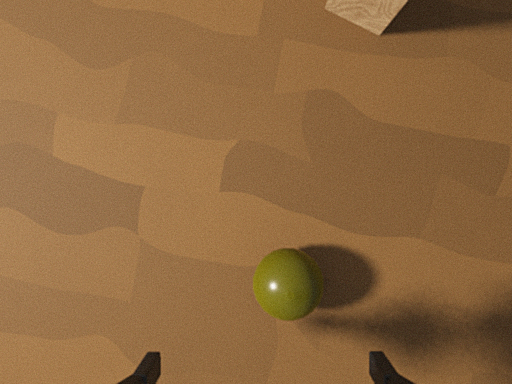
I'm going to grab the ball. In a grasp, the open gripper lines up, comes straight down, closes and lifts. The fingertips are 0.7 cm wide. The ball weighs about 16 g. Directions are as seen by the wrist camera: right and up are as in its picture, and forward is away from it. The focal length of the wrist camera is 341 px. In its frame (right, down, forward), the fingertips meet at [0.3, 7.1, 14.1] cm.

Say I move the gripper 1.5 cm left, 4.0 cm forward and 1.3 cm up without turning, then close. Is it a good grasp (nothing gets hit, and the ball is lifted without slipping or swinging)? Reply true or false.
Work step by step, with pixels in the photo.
Open fingertips: [154, 300] and [315, 300]
Their height above the table: 2.0 cm
Way in: a finger hits the ball at [318, 297].
Answer: false

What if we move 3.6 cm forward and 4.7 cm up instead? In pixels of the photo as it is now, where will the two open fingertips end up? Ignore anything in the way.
[181, 238] and [346, 237]

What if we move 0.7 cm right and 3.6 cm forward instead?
[192, 328] and [358, 327]

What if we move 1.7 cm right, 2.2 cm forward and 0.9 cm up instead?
[210, 321] and [390, 320]

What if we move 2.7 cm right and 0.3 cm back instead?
[225, 367] and [439, 367]

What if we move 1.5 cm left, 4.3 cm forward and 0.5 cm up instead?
[155, 314] and [313, 313]
